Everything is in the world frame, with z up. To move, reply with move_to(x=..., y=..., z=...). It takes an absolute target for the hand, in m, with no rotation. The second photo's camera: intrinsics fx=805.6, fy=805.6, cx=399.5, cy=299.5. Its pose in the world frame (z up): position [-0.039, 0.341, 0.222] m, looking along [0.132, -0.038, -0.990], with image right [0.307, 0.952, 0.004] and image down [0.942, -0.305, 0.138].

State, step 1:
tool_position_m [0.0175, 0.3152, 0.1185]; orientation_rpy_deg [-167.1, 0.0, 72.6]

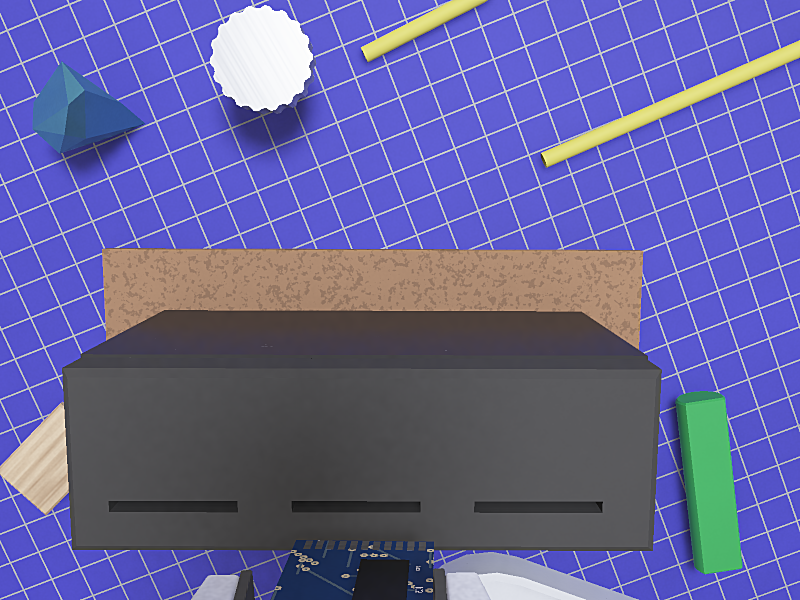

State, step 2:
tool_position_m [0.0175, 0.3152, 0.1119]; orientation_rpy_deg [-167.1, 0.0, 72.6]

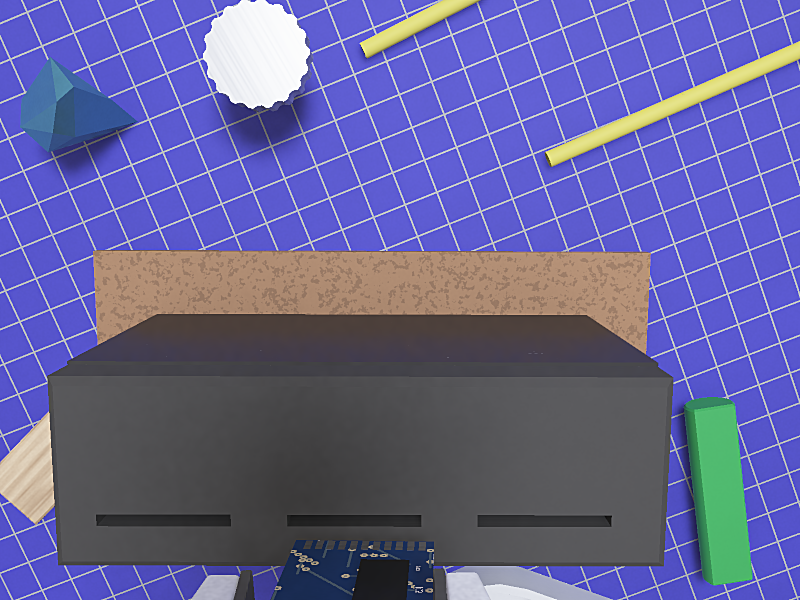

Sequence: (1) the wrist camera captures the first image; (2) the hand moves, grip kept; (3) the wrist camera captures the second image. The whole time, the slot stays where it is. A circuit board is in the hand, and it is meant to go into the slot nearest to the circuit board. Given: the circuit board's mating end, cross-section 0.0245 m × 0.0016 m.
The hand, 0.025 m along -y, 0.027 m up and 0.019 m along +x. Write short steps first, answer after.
Now at [0.0175, 0.3152, 0.1119]
Move by [0.0190, -0.0250, 0.0270]
x: 0.0175 + 0.0190 = 0.0365
y: 0.3152 - 0.0250 = 0.2902
z: 0.1119 + 0.0270 = 0.1389
=> move_to(x=0.0365, y=0.2902, z=0.1389)
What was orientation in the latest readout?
[-167.1, 0.0, 72.6]
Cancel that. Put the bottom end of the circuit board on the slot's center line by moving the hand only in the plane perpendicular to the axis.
move_to(x=0.0160, y=0.3132, z=0.1119)
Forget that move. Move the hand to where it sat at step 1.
move_to(x=0.0175, y=0.3152, z=0.1185)
